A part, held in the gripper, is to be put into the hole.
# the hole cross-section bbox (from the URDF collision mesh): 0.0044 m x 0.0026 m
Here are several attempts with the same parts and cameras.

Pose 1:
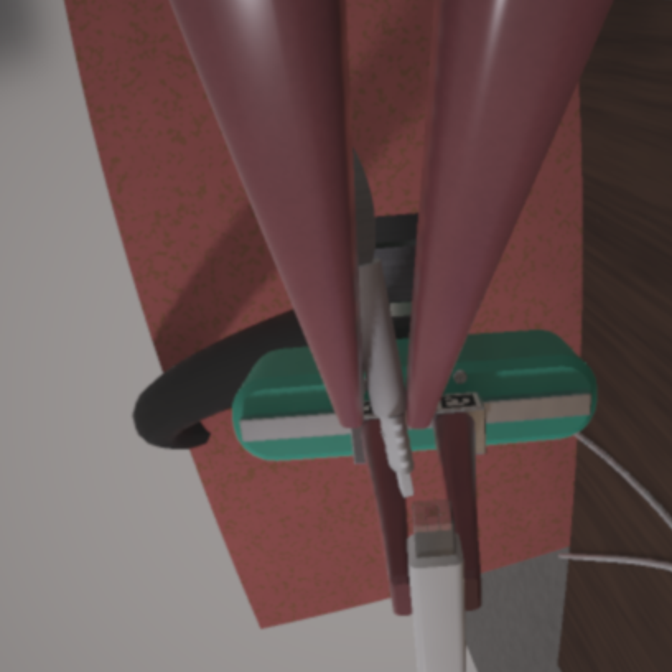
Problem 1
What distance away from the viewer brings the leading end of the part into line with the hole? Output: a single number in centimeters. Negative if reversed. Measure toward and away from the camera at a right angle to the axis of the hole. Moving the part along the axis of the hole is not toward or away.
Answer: -0.11

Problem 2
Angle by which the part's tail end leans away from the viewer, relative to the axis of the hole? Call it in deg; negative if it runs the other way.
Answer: -2
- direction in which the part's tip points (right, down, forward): [0.18, 0.91, 0.37]

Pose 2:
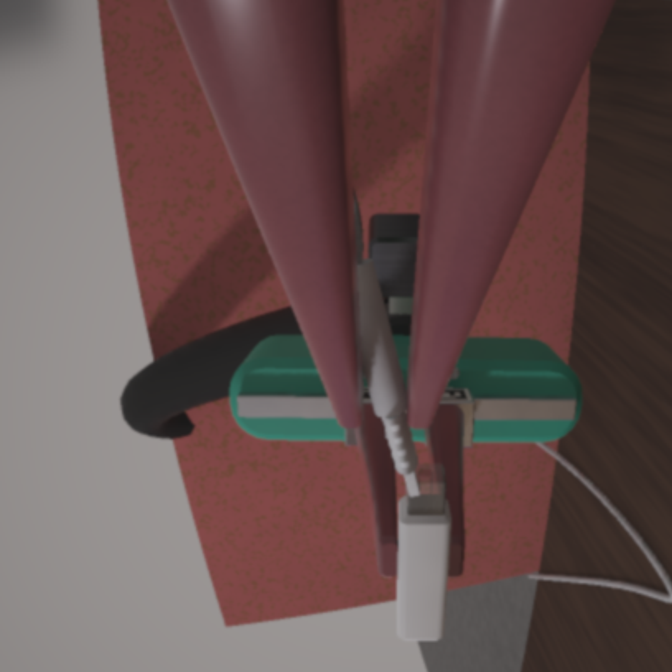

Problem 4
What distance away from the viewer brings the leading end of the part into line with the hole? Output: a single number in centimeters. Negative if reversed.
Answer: 1.05

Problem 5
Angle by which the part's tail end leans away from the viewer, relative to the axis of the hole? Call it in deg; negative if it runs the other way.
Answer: -3
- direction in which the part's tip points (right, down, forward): [0.24, 0.91, 0.34]

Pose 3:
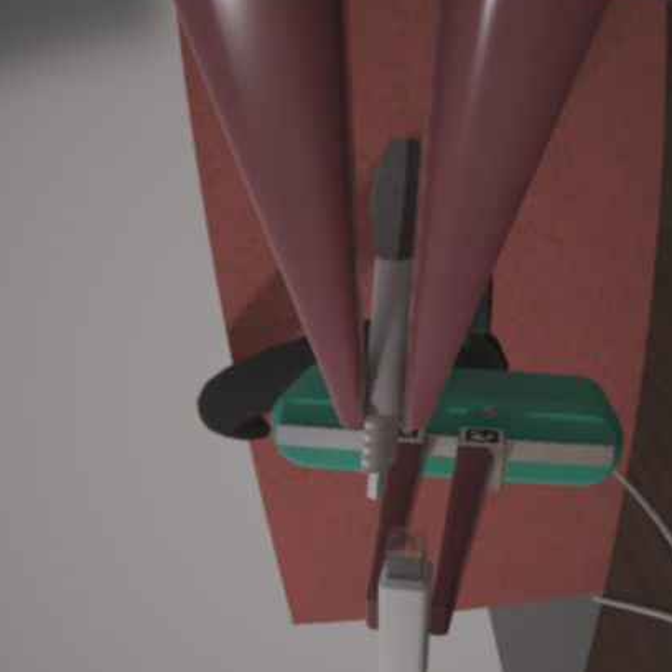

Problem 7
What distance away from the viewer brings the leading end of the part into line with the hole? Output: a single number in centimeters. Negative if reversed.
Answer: 0.64

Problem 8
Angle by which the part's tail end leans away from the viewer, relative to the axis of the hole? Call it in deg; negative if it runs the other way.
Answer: -1
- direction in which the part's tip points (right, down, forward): [-0.08, 0.94, 0.33]

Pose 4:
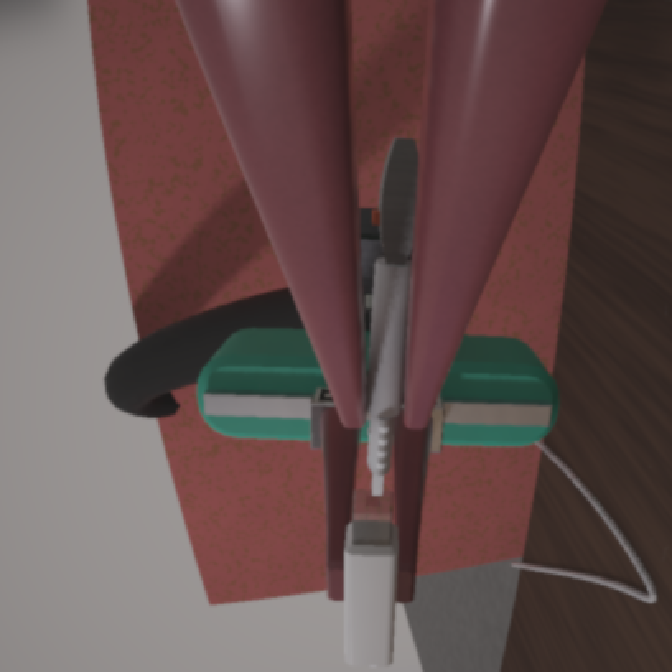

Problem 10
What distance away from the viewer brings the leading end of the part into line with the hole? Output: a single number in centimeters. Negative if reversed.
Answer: 0.14

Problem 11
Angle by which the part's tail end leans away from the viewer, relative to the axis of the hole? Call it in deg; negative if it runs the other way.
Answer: -4
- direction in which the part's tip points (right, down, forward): [-0.08, 0.91, 0.41]

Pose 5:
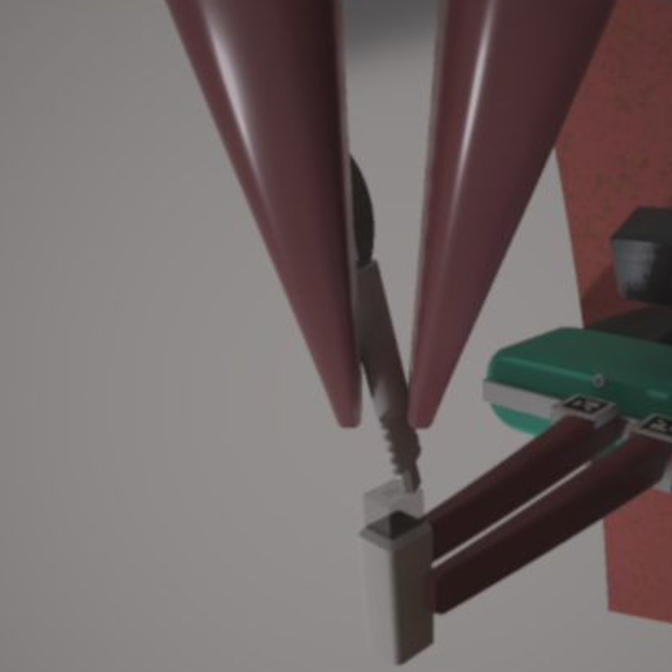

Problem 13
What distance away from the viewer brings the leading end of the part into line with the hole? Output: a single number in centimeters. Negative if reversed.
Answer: -0.02

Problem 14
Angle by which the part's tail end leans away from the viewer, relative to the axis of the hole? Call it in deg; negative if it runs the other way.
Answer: -6
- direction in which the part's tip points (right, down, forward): [0.22, 0.88, 0.43]

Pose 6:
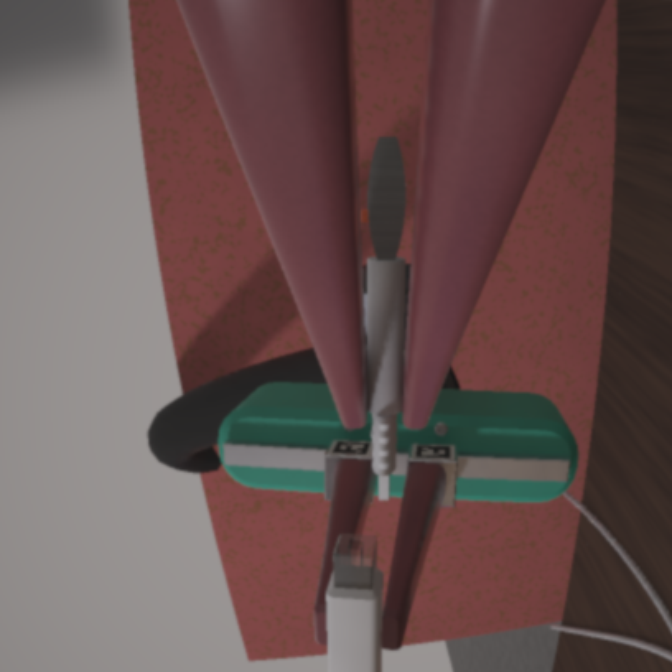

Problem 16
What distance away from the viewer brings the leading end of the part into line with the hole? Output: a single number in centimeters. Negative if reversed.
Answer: 0.09

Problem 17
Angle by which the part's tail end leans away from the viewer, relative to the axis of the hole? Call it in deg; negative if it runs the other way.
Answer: -3
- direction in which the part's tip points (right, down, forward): [-0.01, 0.95, 0.31]

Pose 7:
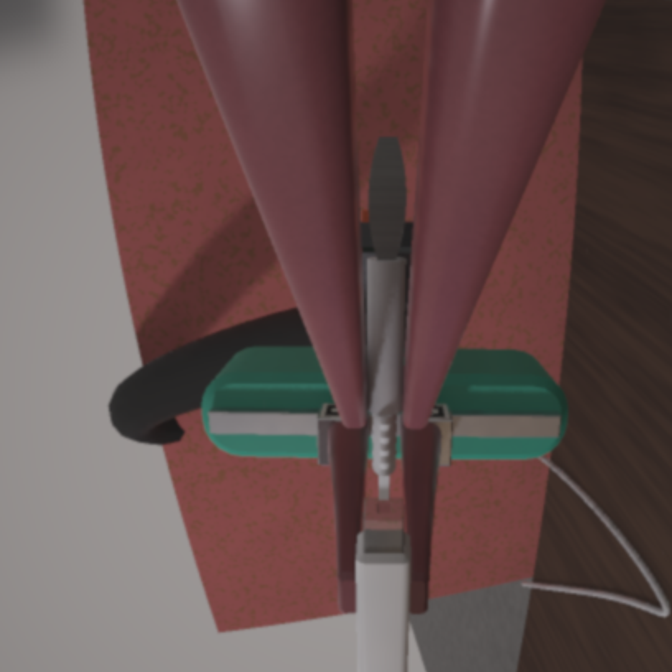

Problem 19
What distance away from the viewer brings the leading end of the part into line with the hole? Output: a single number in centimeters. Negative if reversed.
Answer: 0.00

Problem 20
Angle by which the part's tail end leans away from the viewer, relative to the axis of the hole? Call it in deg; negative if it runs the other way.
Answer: 0
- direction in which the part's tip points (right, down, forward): [-0.01, 0.95, 0.31]

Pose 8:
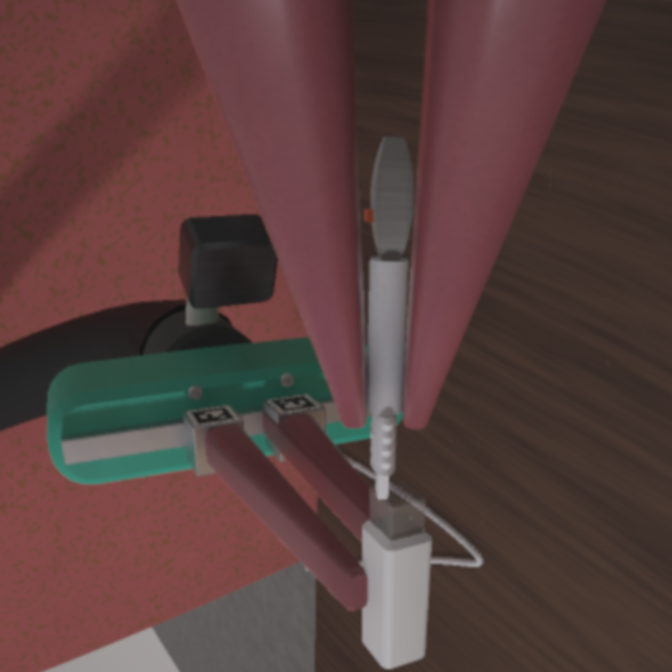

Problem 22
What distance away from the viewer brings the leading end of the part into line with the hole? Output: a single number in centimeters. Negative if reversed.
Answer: 0.19

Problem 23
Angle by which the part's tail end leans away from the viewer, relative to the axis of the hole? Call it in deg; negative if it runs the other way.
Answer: -1
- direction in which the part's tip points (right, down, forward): [-0.03, 0.94, 0.33]
